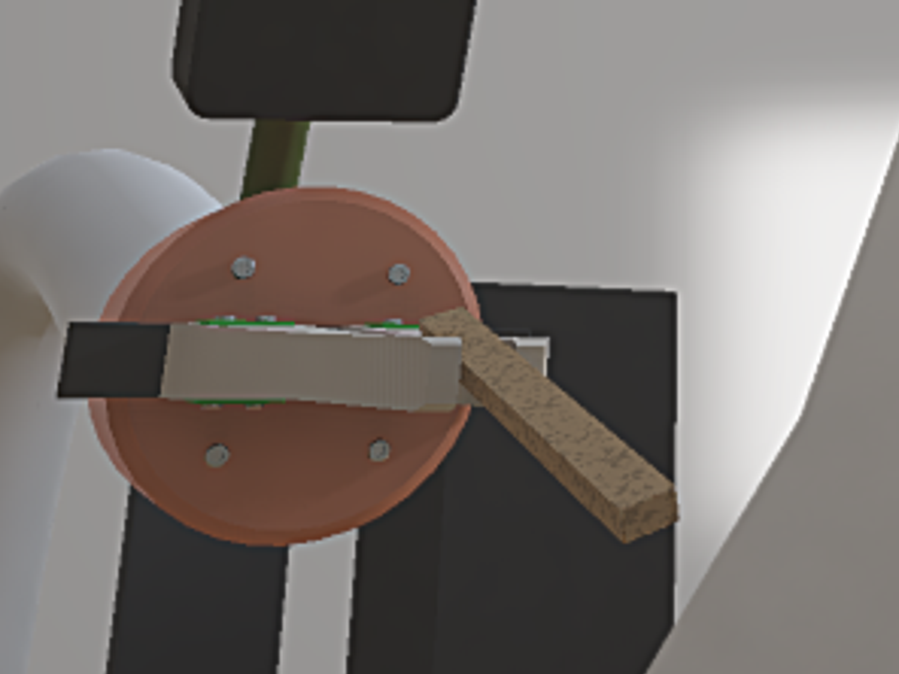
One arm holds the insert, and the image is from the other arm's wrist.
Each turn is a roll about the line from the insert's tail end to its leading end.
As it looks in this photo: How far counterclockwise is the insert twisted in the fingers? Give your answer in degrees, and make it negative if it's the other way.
18
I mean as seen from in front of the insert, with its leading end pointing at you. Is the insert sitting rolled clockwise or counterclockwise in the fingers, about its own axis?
Counterclockwise
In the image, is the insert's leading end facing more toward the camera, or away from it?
Toward
